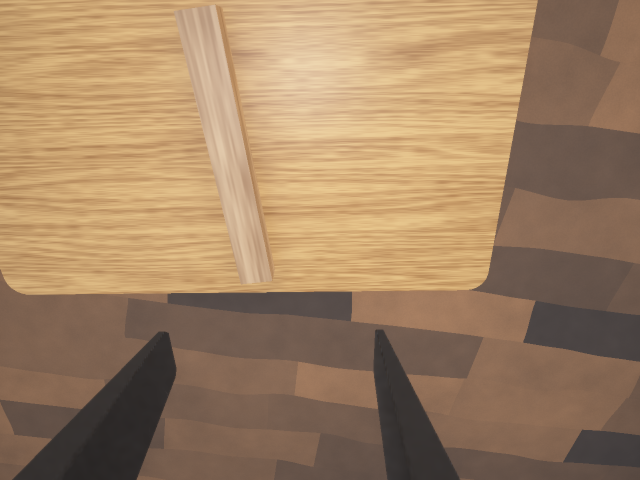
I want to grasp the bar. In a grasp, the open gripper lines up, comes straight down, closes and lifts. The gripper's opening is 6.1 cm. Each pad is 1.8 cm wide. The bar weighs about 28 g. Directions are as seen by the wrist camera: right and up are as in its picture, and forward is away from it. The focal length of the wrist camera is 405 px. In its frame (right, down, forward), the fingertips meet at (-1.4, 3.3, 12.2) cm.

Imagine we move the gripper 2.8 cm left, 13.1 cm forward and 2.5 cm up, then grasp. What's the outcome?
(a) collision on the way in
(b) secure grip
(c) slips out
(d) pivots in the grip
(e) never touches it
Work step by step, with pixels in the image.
Open fingertips: (203, 254) and (301, 253)
Their height above the table: 0.9 cm
Way in: clear.
The fingers overlap it by 0.6 cm from their tips.
Width at the pads: 2.1 cm
Once gripped, the pads press on it head-on.
Weight: about 28 g
Center of mass: (232, 161), 5.8 cm horizontally from the middle of where it's gripped
The pads can hold that.
Answer: b
